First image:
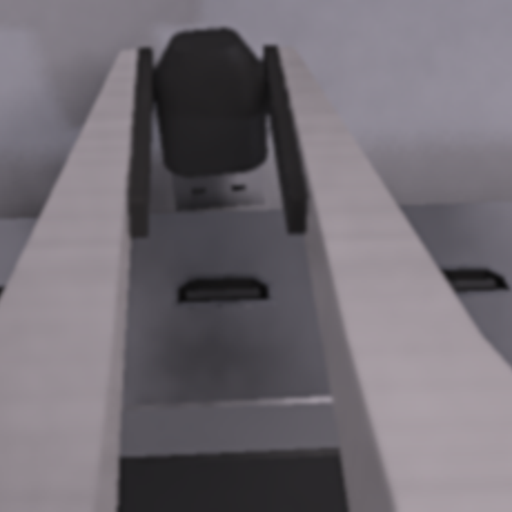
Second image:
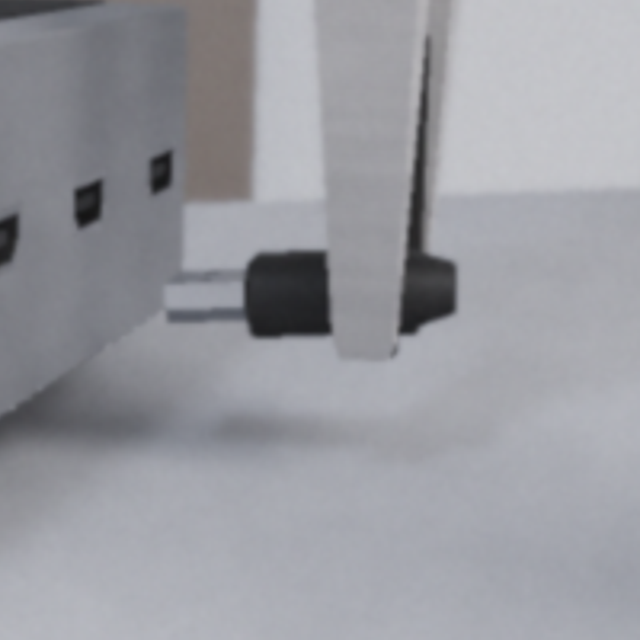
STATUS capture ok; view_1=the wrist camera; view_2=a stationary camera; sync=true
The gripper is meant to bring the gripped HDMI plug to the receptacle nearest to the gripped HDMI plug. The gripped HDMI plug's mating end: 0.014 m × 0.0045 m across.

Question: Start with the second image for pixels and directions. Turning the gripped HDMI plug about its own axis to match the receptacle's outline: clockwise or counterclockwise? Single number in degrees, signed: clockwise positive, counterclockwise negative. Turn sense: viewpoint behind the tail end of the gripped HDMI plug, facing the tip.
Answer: -1
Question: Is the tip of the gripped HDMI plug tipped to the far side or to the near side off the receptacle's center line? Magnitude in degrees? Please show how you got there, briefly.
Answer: If it were straight, the gripped HDMI plug would be seen about 78° from end-on
It's seen about 82° from end-on
Its tail end leans 82 - 78 = 4° to the far side, so its tip points to the near side
So: 4° to the near side
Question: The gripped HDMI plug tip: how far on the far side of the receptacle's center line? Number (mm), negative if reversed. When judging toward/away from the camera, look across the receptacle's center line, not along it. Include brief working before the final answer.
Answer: The second image: tip at (171, 297), receptacle at (88, 204)
The first image: tip at (219, 198), receptacle at (222, 289)
Let g be the gap along the axis, d the offset away from the second image's camera, and s the offset downward in the second image
s ≈ 9.8 mm
In the second image it looks 9.5 mm out along the axis: 0.97 g + 0.23 d = 9.5
In the first image it looks -0.6 mm across the axis (right is positive): -1.0 d + 0.06 s = -0.6
Solving: g = 9.5 mm, d = 1.2 mm
So: 1.2
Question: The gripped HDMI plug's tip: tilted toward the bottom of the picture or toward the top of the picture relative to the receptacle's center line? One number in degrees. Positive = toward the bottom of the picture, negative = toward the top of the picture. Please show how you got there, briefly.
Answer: Tip at (171, 297)
30 mm back along its center line: (443, 288)
If it were straight, that would be at (441, 311)
The difference has a component of 23.3 px toward the top of the picture
At about 9.17 px/mm, that's 23.3 / 9.17 = 2.5 mm
Its tail end leans asin(2.5 / 30) = 5° that way, so its tip points toward the bottom of the picture
So: 5
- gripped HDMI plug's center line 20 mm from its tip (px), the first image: (210, 101)
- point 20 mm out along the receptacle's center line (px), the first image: (223, 189)
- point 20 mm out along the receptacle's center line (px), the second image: (267, 212)
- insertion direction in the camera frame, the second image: [-0.99, -0.06, 0.13]
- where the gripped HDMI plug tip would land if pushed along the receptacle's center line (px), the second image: (87, 293)
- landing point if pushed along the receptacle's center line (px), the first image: (219, 242)
